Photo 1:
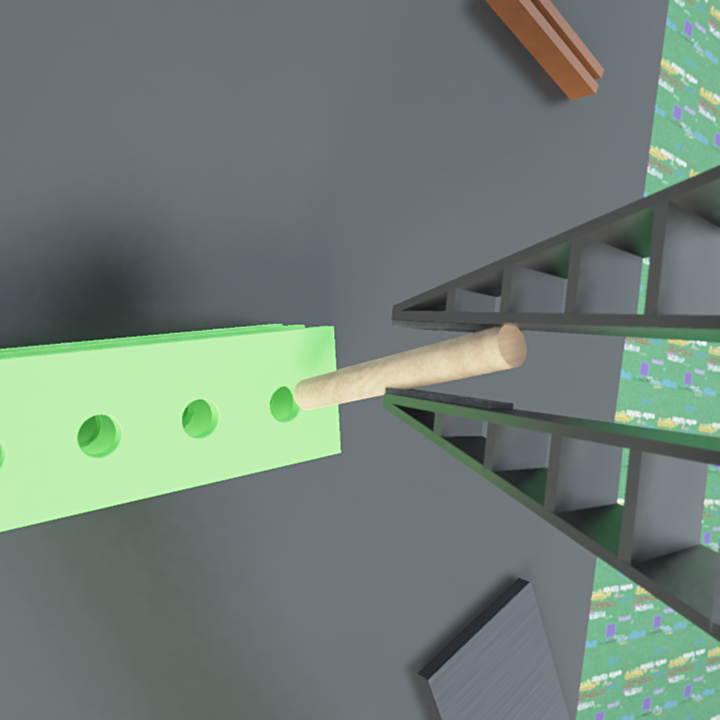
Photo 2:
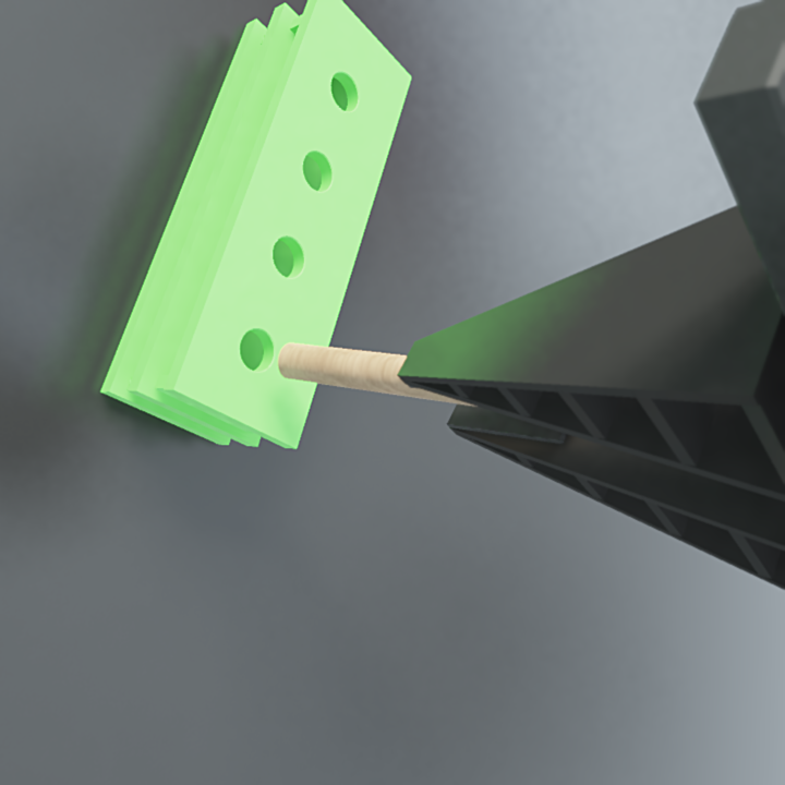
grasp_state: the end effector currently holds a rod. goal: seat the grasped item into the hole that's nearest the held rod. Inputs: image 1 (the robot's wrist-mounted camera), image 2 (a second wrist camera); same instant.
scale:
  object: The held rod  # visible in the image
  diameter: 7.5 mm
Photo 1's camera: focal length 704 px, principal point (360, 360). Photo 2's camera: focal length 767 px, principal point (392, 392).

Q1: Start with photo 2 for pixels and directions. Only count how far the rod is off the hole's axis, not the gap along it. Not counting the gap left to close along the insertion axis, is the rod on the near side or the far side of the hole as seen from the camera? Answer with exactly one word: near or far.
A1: far

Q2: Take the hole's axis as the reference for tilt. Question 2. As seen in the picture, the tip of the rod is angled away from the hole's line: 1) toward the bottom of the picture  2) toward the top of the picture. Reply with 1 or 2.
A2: 2

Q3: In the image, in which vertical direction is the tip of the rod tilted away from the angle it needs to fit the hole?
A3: Up

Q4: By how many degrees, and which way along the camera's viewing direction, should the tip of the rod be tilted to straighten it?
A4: 10.3° away from the camera

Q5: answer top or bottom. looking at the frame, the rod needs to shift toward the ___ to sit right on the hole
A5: top

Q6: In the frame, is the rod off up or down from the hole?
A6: down
